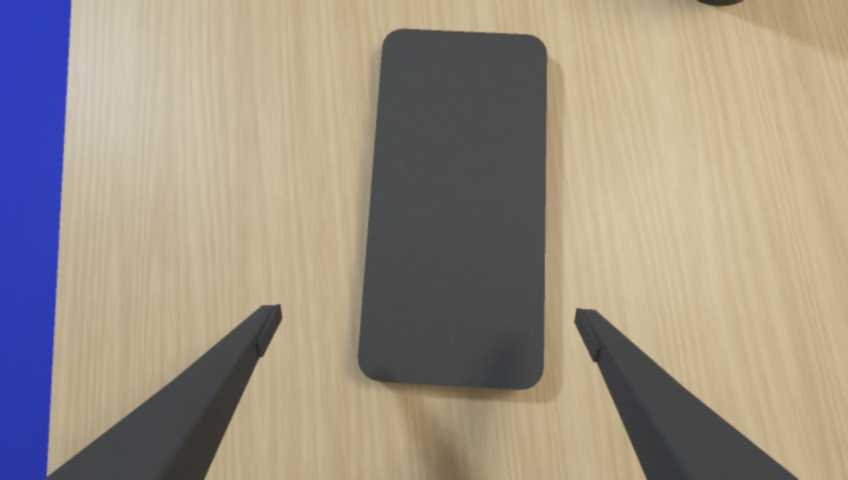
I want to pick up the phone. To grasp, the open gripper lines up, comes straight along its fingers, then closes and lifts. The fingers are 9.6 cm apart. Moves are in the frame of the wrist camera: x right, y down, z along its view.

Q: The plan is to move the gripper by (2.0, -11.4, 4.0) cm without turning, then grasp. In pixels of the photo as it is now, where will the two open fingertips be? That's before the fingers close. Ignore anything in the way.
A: (358, 20) and (591, 21)

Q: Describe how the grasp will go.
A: The fingers miss it, and close on air.

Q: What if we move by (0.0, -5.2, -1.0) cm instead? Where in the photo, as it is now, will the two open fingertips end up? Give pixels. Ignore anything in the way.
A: (272, 148) and (585, 151)

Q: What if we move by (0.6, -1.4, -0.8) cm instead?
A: (292, 270) and (602, 273)

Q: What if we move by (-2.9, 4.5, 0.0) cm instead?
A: (194, 447) and (486, 452)

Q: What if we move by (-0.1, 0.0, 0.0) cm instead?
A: (280, 311) and (572, 314)

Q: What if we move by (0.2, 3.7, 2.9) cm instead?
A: (310, 395) and (557, 398)

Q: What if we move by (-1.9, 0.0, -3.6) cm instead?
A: (162, 333) and (545, 338)

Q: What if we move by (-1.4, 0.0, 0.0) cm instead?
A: (239, 311) and (532, 314)
